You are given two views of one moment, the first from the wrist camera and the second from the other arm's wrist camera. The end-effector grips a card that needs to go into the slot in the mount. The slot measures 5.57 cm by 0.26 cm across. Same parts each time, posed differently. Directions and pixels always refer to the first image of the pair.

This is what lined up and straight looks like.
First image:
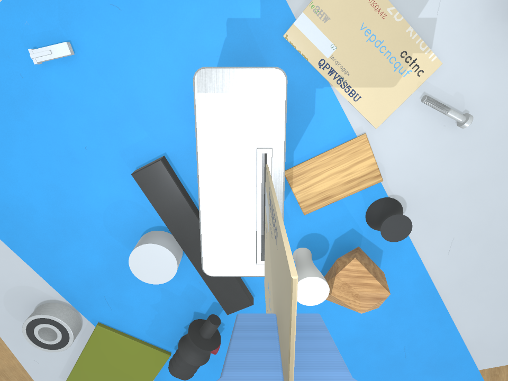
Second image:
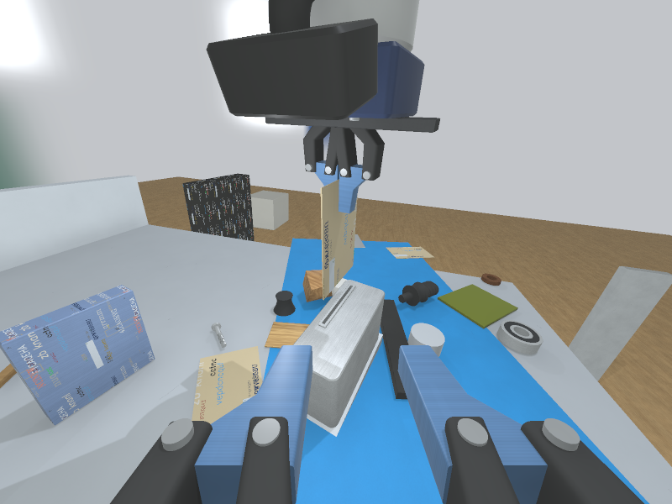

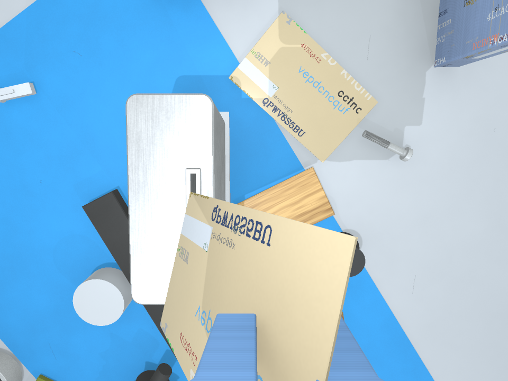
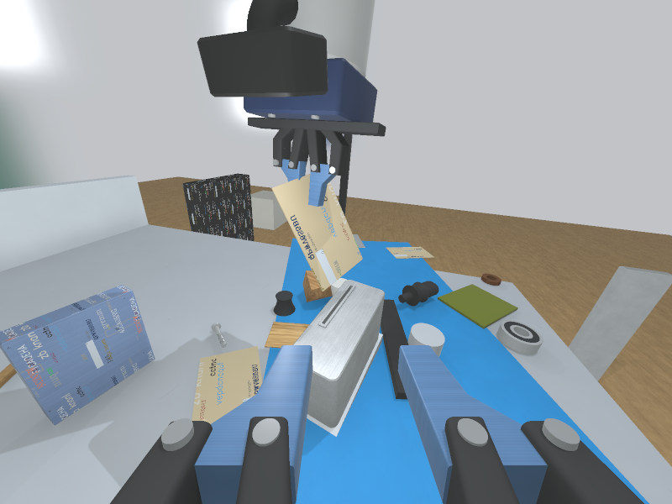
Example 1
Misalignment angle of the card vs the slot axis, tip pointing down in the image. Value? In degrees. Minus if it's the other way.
-2

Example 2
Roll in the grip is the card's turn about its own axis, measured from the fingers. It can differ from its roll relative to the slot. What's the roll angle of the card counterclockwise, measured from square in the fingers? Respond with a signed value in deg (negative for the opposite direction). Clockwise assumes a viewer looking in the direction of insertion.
-14

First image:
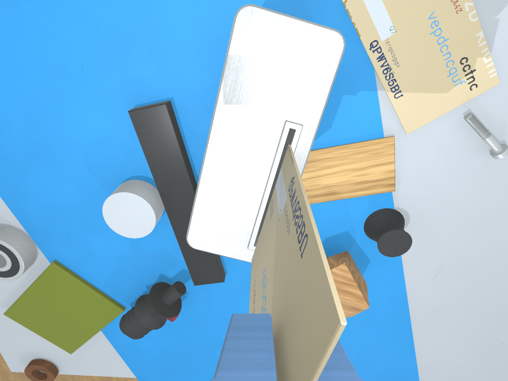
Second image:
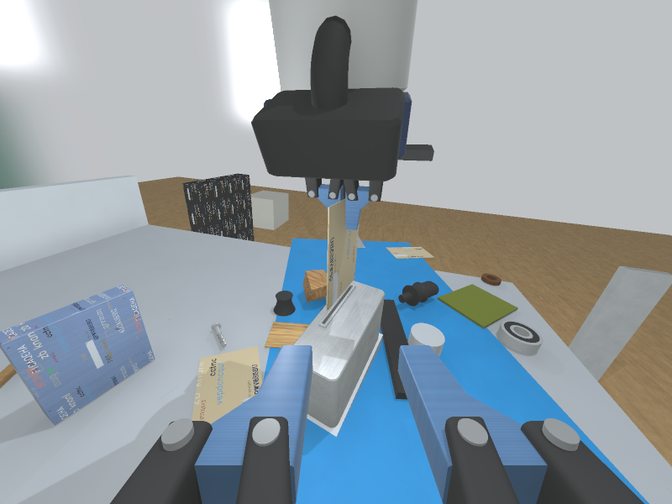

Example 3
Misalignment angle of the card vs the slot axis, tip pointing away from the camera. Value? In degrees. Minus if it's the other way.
-4

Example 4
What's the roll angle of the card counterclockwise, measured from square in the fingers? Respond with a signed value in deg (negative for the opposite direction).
-15
